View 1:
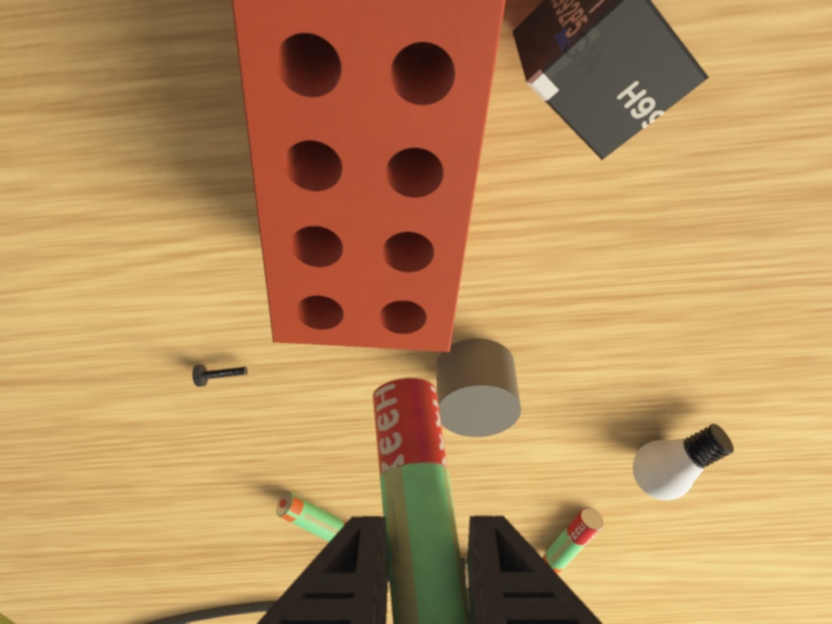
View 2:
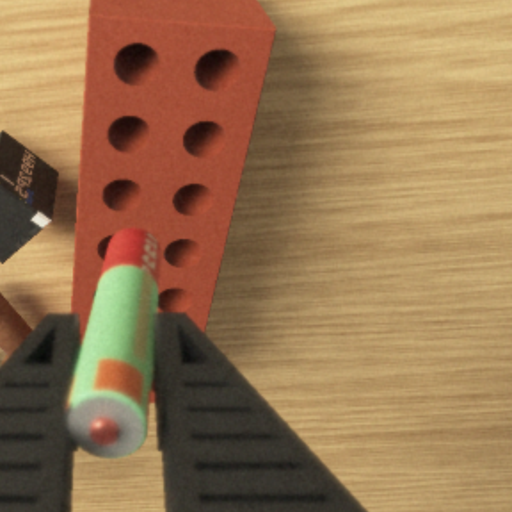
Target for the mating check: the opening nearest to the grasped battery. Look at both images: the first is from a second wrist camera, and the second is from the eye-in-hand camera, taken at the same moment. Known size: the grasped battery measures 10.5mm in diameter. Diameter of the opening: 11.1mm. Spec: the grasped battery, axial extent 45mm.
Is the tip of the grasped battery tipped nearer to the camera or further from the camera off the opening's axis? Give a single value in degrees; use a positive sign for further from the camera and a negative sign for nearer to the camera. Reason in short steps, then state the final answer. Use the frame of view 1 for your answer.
If it were straight, the grasped battery would be seen about 51° from end-on
It's seen about 64° from end-on
Its back end leans 64 - 51 = 13° further from the camera, so its tip points nearer to the camera
Final answer: -13
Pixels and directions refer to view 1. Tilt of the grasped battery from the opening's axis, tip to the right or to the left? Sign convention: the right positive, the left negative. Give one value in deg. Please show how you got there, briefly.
Tip at (403, 391)
30 mm back along its center line: (427, 585)
If it were straight, that would be at (399, 570)
The difference has a component of 28.6 px to the right
At about 7.42 px/mm, that's 28.6 / 7.42 = 3.9 mm
Its back end leans asin(3.9 / 30) = 7° that way, so its tip points to the left
Final answer: -7
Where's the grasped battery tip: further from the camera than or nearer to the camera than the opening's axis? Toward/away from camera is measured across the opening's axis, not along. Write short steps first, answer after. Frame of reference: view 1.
View 1: tip at (403, 391), opening at (408, 252)
View 2: tip at (134, 251), opening at (129, 134)
Let g be the gap along the axis, d the offset away from view 1's camera, and s the offset to the right in view 1
s ≈ -0.2 mm
In view 1 it looks 22.7 mm out along the axis: 0.62 g + 0.78 d = 22.7
In view 2 it looks 22.9 mm out along the axis: 0.52 g - 0.85 d - 0.08 s = 22.9
Solving: g = 39.8 mm, d = -2.6 mm
Final answer: Nearer
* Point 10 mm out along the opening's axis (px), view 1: (407, 283)
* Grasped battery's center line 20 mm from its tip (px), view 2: (124, 311)
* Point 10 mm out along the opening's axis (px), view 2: (130, 156)
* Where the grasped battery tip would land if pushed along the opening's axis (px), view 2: (129, 143)
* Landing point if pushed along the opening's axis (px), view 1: (407, 242)
